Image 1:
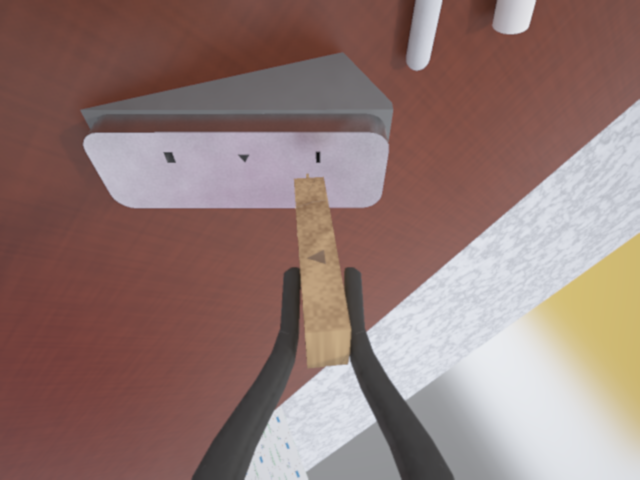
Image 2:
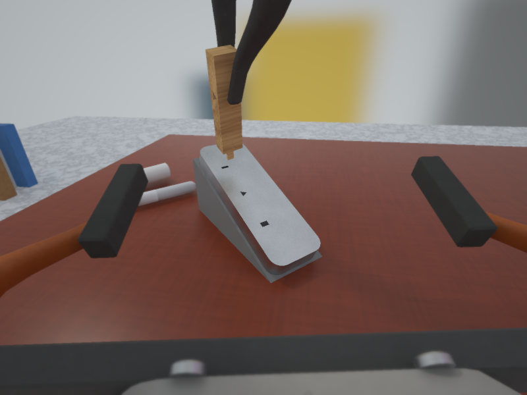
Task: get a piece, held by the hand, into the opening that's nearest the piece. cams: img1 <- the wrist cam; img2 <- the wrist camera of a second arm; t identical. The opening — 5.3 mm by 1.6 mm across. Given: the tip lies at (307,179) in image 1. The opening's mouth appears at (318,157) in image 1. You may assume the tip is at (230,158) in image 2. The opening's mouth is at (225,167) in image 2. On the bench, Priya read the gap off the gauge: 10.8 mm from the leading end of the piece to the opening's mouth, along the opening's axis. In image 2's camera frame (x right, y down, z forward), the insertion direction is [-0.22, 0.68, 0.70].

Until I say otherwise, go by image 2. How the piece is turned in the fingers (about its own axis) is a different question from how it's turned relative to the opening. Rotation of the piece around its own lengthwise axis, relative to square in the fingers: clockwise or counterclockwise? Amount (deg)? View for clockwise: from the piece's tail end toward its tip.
0°
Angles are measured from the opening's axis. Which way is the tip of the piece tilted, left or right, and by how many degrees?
Right, 11 degrees
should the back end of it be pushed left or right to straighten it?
right
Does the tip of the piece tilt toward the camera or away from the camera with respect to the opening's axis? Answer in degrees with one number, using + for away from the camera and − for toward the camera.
1
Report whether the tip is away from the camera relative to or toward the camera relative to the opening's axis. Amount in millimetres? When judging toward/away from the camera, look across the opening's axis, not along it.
Toward, 2.6 mm
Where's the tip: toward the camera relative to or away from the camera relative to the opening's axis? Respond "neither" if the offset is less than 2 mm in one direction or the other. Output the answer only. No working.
Toward
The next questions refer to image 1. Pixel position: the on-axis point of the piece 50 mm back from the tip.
(319,281)
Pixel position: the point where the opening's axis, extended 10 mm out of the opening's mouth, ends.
(318,175)
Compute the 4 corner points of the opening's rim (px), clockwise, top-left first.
(315,151), (320,151), (320,162), (316,162)
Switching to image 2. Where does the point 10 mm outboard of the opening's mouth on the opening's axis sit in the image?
(226,156)
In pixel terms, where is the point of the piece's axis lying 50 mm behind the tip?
(225,90)
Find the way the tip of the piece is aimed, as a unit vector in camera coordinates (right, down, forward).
[-0.03, 0.69, 0.73]
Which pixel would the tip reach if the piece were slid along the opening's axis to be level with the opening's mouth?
(228,170)
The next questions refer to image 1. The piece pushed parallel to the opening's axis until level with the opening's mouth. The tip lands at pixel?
(308,159)
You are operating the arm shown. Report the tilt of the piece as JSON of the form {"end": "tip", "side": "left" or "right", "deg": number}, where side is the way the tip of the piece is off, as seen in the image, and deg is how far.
{"end": "tip", "side": "left", "deg": 5}
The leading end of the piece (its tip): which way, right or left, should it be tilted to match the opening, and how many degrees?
Right, 5°
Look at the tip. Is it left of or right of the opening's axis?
Left
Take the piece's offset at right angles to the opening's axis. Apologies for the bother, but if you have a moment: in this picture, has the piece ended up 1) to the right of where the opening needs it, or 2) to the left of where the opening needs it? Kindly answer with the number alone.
2
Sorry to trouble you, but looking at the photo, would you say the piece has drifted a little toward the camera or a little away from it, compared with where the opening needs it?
away
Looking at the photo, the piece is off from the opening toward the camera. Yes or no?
No
